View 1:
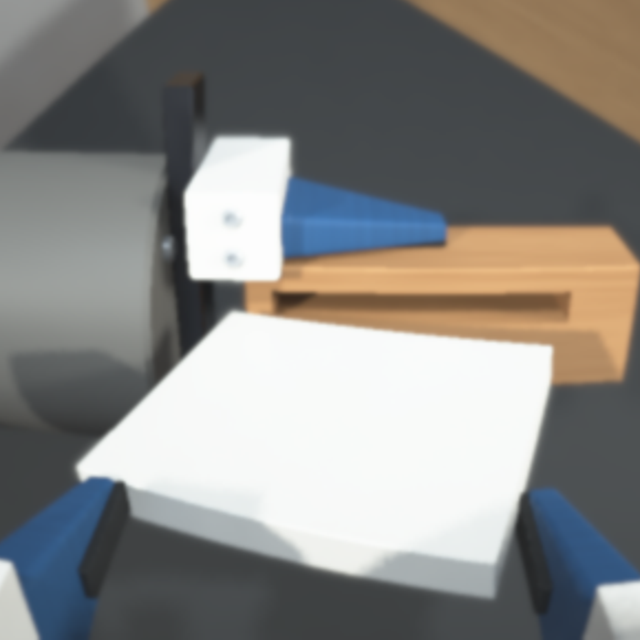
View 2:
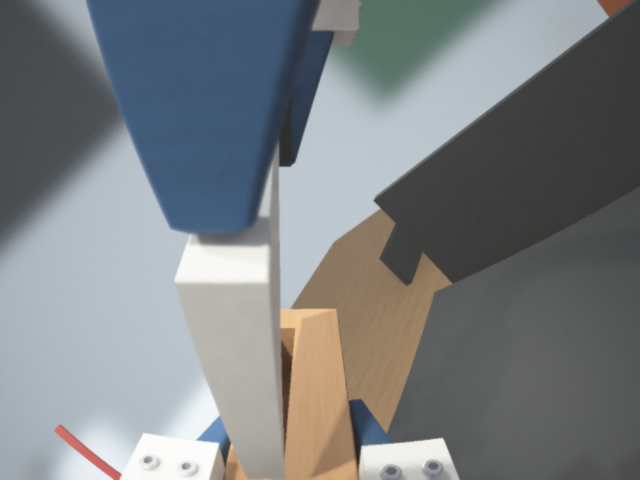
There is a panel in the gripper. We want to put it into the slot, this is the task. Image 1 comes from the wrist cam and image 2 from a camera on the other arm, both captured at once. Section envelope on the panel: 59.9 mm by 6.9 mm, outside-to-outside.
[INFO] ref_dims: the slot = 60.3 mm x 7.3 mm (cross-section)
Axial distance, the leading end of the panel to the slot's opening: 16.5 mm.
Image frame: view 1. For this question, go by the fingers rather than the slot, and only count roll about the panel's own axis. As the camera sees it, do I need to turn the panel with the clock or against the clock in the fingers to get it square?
with

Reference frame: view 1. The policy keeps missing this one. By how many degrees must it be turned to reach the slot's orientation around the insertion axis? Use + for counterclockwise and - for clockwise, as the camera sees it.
-4.6°

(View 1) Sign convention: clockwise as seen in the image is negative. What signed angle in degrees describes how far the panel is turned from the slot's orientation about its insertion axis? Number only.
4.6

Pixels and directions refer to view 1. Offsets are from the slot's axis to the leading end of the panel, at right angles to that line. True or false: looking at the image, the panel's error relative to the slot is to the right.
False

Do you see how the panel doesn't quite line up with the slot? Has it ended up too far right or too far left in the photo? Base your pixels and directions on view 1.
It's ended up too far left.

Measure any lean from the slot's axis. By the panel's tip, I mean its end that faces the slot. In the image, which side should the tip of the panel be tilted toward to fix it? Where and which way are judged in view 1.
Left

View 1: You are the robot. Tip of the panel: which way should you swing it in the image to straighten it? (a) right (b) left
b

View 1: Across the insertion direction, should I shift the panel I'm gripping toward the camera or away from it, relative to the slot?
I should shift it away from the camera.

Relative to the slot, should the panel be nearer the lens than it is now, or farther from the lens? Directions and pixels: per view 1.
Farther

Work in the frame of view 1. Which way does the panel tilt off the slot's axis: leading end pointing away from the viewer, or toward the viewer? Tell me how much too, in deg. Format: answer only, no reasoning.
0.7° toward

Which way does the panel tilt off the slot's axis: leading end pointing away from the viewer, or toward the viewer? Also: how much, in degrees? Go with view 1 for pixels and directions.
0.7° toward
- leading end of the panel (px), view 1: (383, 347)
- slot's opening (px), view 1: (422, 309)
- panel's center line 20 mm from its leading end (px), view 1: (344, 411)
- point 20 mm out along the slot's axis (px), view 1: (430, 361)
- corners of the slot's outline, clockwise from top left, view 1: (270, 290), (572, 291), (567, 323), (272, 322)
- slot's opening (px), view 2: (277, 384)
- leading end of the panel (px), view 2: (266, 352)
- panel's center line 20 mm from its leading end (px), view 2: (260, 290)
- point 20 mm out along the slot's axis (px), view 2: (272, 321)
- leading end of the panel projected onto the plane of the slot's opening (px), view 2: (271, 404)
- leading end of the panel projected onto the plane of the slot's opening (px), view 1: (381, 305)
